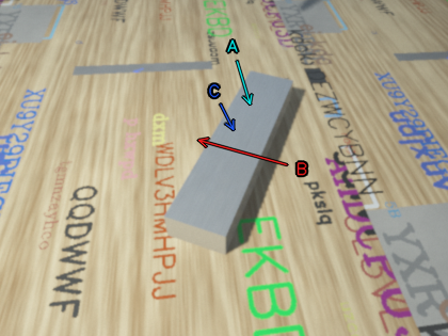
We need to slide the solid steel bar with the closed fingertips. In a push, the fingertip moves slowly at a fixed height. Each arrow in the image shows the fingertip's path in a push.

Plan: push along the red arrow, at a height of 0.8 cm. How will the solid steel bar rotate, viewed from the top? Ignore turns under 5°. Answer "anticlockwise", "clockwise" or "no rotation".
clockwise
